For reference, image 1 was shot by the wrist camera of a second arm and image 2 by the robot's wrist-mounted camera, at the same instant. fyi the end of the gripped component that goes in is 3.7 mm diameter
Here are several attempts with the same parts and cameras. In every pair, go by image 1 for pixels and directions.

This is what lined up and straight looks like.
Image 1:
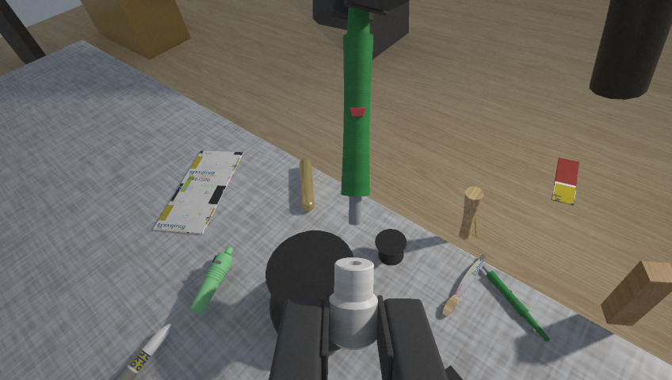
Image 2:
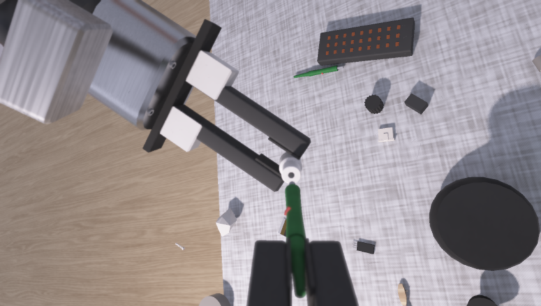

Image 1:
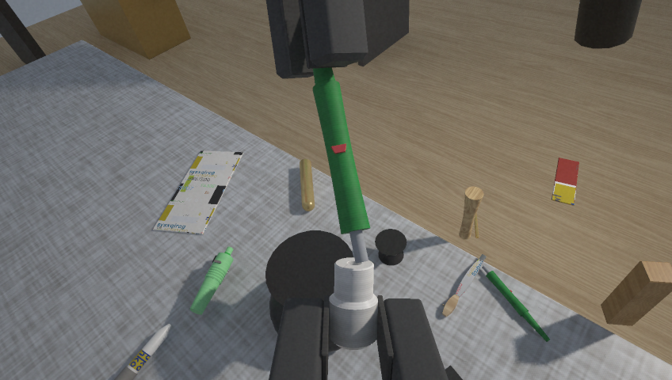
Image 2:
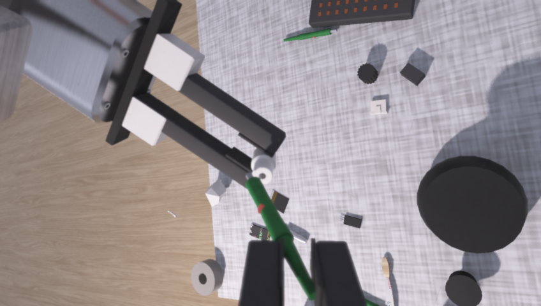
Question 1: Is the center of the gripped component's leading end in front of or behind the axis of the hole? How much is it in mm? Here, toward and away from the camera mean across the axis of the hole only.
7.2 mm in front
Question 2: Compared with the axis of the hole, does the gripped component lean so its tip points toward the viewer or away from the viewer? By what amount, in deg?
17 degrees toward
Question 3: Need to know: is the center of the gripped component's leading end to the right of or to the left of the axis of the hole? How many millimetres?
2.3 mm right
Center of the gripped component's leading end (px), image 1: (362, 262)
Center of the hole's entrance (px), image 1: (354, 262)
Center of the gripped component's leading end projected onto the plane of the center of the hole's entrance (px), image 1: (361, 271)
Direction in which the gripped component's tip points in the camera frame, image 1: [0.19, 0.96, -0.19]
